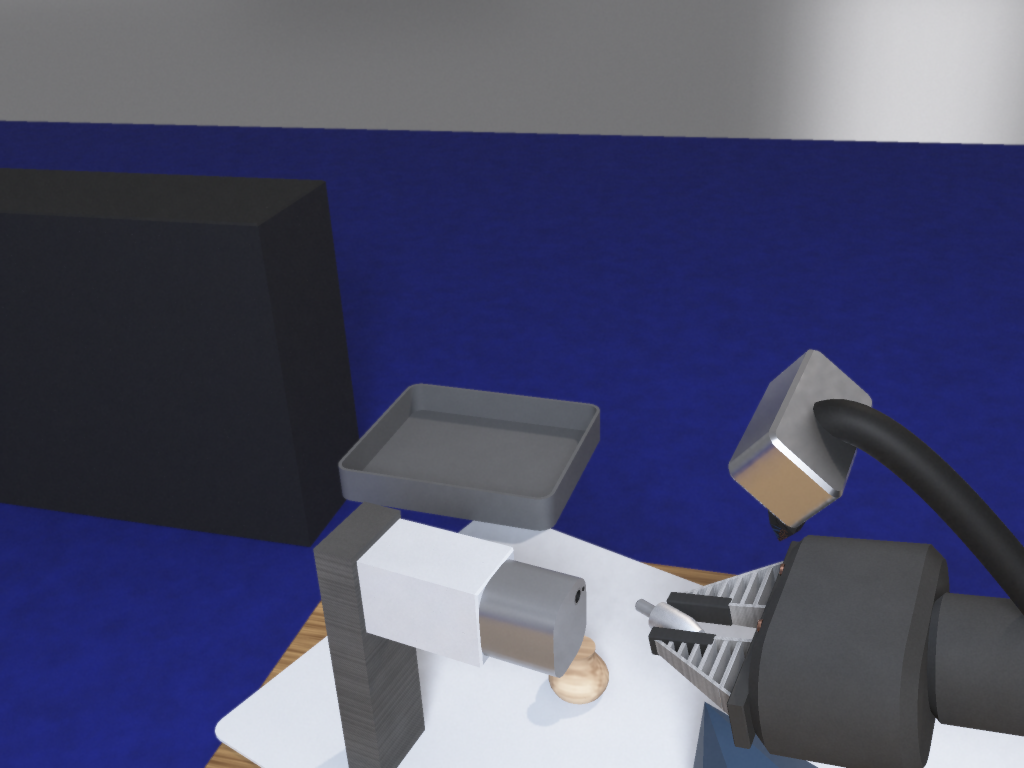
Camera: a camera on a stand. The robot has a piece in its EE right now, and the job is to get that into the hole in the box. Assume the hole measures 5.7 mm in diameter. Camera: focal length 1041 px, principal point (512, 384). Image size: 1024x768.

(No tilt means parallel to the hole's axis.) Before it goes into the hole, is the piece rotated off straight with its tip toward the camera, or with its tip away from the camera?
It's rotated with its tip away from the camera.
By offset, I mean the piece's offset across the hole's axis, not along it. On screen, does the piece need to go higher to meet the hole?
No
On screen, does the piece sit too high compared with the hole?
Yes
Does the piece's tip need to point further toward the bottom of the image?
Yes
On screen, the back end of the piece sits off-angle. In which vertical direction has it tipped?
Down
